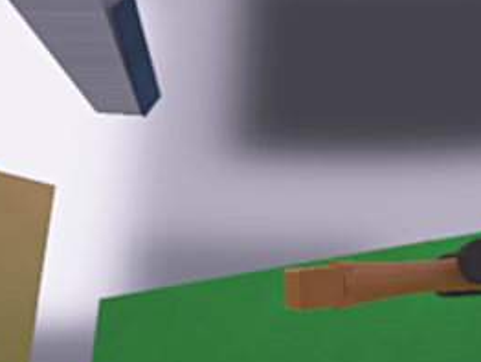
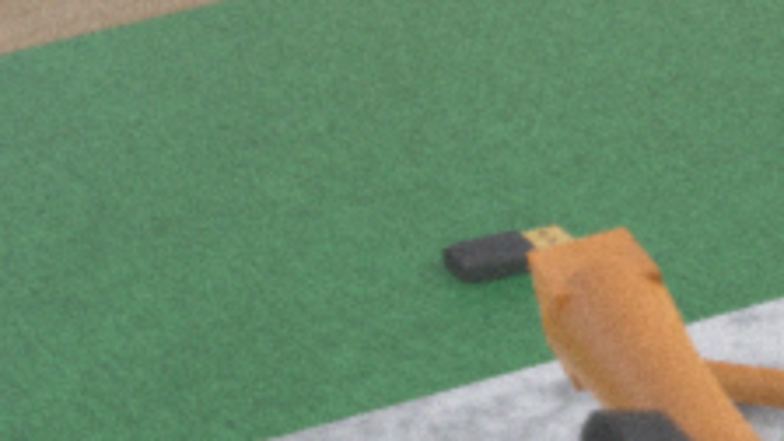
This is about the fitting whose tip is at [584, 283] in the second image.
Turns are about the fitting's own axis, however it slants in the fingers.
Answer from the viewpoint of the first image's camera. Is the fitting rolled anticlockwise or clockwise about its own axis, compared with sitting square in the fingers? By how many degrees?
clockwise, 16 deg
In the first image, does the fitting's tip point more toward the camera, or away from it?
toward
